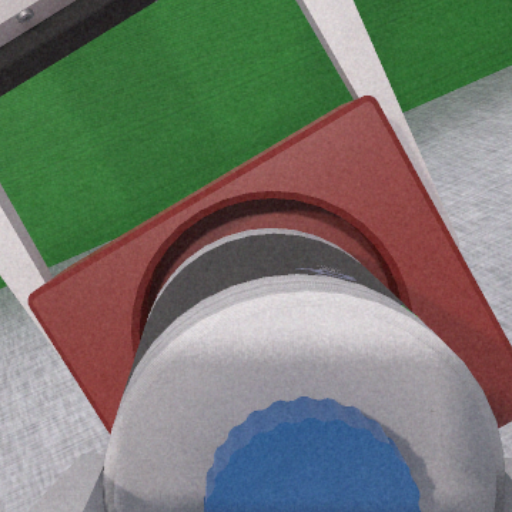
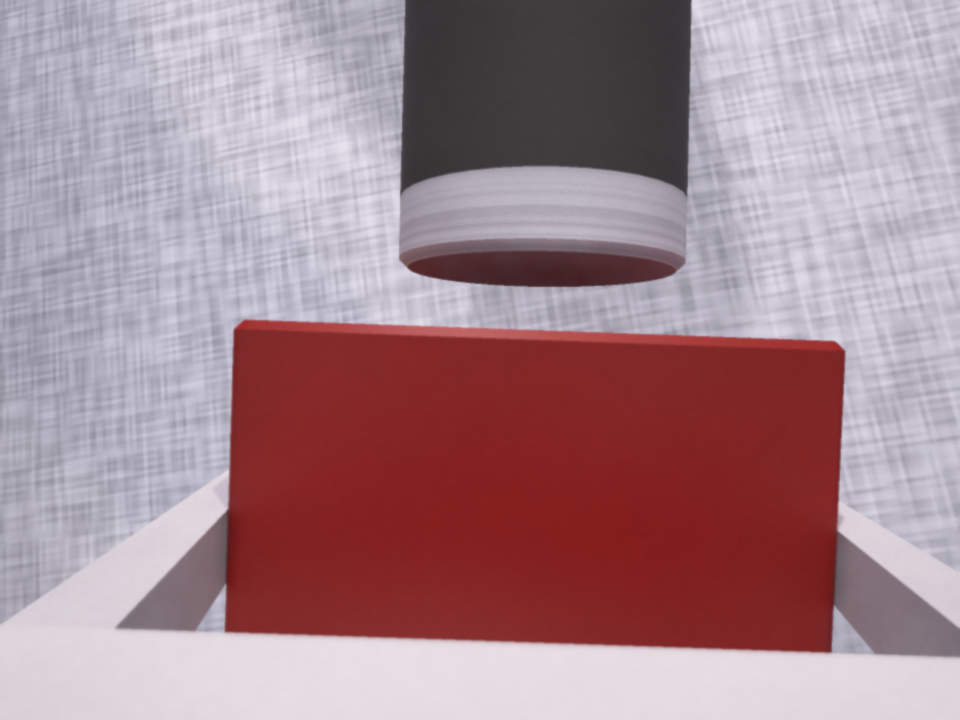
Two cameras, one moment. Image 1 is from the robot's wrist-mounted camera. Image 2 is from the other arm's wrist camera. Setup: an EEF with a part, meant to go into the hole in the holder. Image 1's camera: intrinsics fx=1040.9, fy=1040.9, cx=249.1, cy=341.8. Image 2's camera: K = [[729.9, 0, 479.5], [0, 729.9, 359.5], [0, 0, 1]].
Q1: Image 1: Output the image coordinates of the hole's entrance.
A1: [272, 333]
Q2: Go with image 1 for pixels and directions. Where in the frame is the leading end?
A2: [270, 354]
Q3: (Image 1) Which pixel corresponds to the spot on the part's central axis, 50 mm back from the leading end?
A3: [283, 407]
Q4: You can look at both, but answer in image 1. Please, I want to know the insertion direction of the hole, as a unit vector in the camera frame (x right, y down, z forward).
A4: [-0.01, -0.18, 0.98]
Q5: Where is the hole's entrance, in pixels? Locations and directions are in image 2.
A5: [528, 333]
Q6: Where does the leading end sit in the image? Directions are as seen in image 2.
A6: [539, 272]
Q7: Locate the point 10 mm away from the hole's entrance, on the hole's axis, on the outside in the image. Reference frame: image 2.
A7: [530, 289]
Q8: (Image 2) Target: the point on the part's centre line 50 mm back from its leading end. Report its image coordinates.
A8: [544, 55]
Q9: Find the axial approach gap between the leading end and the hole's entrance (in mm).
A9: 14.3 mm
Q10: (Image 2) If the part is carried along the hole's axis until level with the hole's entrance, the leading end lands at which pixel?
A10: [537, 334]
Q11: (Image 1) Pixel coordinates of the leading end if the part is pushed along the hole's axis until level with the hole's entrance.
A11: [268, 344]
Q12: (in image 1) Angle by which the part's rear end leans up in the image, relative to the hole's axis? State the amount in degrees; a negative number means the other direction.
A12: -1
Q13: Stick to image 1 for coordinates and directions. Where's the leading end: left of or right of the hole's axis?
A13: Left
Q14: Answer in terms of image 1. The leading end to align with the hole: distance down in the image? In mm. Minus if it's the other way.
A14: -2.9
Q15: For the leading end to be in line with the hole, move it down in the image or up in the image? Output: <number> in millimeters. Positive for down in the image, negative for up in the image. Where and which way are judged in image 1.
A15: -2.9
